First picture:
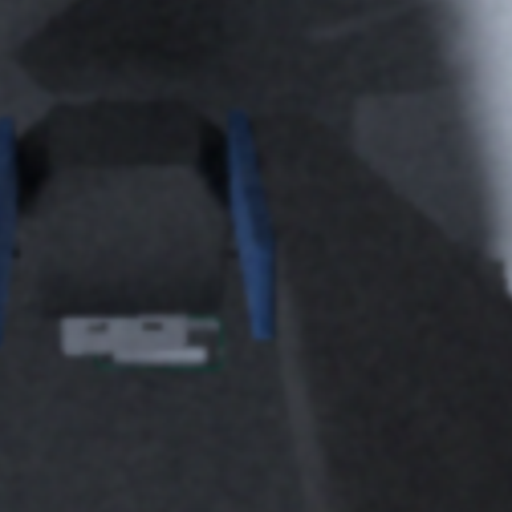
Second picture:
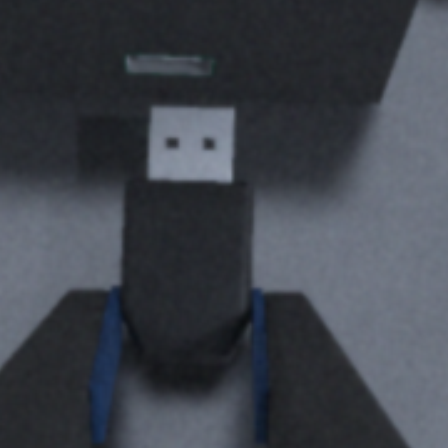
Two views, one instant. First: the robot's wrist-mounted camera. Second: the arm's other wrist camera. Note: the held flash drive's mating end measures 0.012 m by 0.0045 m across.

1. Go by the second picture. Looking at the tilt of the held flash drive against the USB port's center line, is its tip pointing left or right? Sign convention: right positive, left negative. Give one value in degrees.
0
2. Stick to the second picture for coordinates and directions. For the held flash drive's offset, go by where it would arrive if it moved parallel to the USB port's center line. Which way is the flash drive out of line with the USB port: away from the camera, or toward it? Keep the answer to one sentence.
It is out of line toward the camera.
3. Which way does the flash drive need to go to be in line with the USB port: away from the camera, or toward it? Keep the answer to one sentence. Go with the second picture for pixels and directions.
It needs to go away from the camera.
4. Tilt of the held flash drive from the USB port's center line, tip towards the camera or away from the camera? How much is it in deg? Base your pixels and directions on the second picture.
3° towards
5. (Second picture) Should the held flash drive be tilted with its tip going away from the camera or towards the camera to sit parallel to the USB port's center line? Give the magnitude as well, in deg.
3° away
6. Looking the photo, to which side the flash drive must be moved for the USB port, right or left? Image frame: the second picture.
Left
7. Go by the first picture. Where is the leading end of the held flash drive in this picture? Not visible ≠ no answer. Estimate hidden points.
(124, 333)
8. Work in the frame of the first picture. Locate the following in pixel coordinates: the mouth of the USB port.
(159, 343)
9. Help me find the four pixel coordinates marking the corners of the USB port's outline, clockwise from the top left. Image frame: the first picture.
(98, 320), (220, 321), (220, 366), (97, 365)
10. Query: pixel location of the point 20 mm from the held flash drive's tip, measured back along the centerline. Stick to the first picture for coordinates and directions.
(123, 232)
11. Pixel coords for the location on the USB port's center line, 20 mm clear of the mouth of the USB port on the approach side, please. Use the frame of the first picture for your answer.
(160, 259)
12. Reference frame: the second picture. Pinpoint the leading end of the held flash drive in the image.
(192, 112)
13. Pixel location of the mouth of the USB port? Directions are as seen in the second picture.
(169, 65)
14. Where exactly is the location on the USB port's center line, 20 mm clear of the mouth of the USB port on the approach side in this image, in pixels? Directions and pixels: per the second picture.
(166, 189)
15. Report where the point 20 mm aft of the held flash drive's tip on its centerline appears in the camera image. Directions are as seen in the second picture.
(188, 244)
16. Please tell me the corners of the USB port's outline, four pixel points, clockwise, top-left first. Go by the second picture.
(126, 54), (212, 58), (211, 75), (128, 71)
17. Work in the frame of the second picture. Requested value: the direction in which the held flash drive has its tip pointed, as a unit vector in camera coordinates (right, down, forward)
[0.02, -0.98, 0.20]
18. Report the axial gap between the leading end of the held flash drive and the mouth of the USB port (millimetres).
9
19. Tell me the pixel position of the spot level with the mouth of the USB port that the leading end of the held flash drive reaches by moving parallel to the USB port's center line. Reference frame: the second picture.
(193, 56)
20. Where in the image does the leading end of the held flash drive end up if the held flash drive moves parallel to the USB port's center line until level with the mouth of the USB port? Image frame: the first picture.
(125, 369)
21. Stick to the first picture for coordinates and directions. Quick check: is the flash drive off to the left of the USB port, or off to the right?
It's off to the left.
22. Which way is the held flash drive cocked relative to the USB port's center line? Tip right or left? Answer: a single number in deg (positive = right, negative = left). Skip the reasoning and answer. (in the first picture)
0
